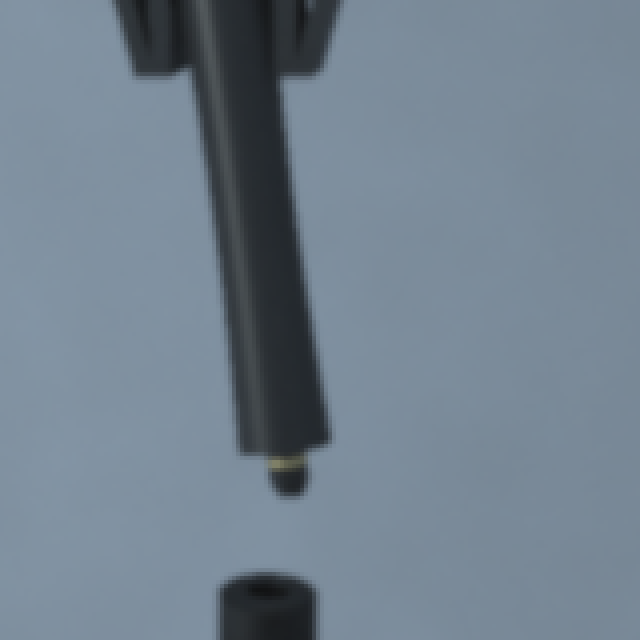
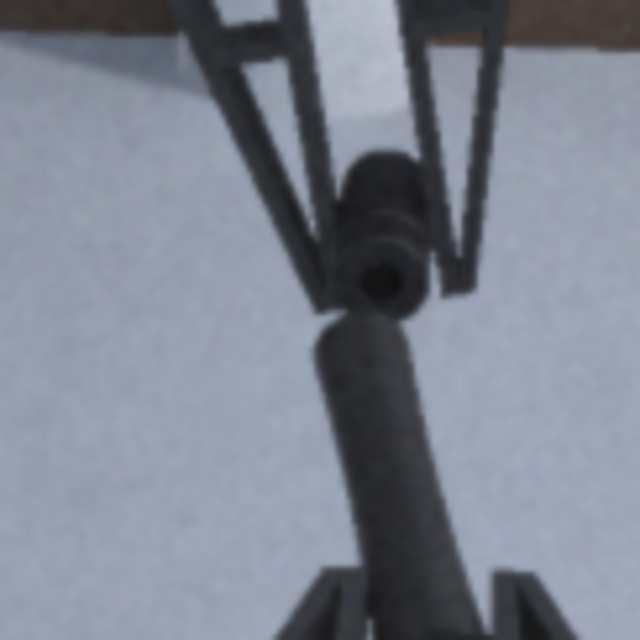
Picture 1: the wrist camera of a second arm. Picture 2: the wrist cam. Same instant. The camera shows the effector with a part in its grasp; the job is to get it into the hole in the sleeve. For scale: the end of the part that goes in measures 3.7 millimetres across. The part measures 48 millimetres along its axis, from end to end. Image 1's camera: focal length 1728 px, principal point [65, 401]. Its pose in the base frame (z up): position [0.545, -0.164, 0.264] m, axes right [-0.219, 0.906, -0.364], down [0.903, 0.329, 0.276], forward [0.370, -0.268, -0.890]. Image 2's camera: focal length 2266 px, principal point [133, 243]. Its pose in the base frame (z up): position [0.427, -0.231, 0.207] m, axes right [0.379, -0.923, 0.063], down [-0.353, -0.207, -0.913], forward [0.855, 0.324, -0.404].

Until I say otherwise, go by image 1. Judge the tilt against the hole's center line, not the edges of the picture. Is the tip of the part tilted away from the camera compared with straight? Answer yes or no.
no

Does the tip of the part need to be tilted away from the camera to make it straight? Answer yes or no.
yes
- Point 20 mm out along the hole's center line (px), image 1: [269, 383]
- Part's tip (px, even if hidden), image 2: [354, 326]
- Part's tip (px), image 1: [291, 495]
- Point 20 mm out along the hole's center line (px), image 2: [374, 378]

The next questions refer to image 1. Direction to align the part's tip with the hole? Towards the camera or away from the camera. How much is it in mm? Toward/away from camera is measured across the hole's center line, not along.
0.3 mm away
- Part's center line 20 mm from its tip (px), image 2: [384, 452]
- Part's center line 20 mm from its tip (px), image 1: [262, 278]

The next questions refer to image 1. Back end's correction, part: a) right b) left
a

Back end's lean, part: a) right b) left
b
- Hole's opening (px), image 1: [267, 589]
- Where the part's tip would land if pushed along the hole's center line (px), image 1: [290, 591]
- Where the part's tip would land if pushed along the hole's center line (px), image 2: [358, 282]

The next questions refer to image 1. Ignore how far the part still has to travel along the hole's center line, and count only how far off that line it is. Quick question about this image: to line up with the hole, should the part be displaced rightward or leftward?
It should be displaced leftward.

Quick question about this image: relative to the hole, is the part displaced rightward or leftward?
It's displaced rightward.
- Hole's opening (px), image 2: [380, 282]
